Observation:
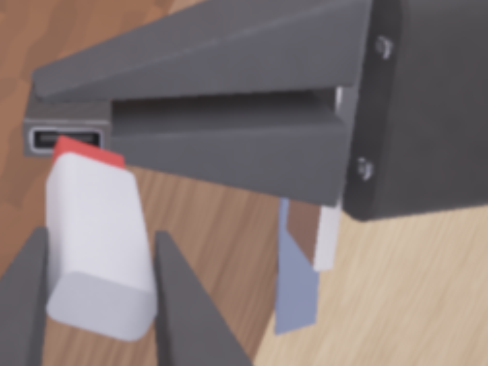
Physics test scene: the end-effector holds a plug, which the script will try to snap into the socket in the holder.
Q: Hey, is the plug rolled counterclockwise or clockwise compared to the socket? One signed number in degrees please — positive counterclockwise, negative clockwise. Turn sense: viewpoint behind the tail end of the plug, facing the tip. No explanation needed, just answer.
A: -22
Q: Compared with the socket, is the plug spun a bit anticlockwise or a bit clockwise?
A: clockwise
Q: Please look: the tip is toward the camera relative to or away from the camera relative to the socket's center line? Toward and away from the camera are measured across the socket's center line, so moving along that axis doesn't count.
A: toward
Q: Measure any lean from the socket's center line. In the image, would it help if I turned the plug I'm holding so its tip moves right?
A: Yes
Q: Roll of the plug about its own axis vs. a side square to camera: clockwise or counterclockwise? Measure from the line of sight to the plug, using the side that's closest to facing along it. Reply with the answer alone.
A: clockwise
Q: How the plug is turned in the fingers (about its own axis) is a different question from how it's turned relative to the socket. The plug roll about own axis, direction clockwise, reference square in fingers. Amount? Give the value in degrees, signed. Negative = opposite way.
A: 22
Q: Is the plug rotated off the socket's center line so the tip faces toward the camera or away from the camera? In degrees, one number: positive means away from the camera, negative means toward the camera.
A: 0
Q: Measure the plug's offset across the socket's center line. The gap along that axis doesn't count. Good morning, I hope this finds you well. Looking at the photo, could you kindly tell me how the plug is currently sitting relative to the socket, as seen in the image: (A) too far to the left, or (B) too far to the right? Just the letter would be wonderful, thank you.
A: B
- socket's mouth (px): [66, 140]
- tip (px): [88, 154]
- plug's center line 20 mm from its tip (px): [94, 215]
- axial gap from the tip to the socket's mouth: 8 mm
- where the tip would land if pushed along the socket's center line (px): [89, 134]
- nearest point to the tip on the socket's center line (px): [64, 160]
